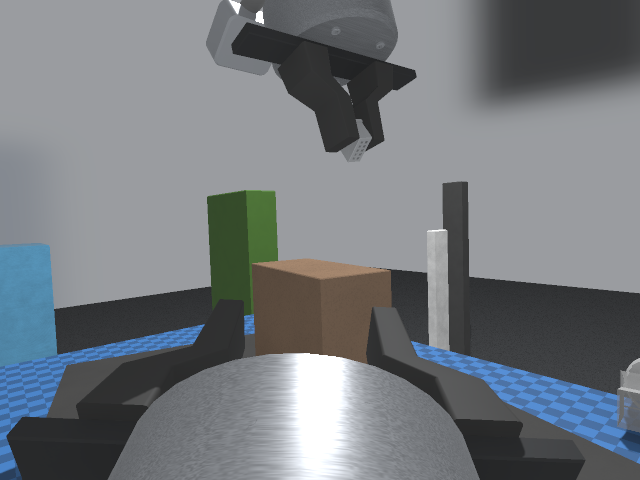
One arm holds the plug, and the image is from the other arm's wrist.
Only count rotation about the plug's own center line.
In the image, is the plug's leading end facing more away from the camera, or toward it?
toward

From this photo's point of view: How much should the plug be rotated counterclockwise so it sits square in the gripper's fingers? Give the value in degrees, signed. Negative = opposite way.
-10
